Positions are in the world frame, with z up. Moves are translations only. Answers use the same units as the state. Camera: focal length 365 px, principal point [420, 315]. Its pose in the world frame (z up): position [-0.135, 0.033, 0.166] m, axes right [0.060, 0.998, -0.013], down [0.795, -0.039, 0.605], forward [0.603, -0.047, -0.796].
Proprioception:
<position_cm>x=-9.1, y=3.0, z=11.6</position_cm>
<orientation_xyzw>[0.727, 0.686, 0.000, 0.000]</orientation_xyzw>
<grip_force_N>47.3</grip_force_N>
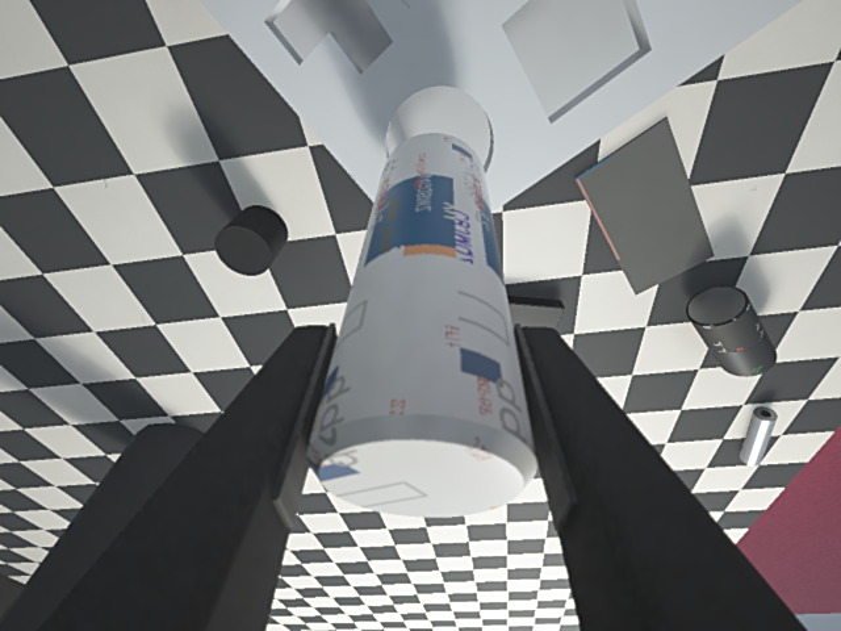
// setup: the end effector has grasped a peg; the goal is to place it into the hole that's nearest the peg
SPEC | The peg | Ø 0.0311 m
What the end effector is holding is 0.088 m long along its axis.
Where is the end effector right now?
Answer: x=-9.1, y=3.0, z=11.6

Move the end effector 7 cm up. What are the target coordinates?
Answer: x=-9.1, y=3.0, z=18.6

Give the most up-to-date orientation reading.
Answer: [0.727, 0.686, 0.000, 0.000]
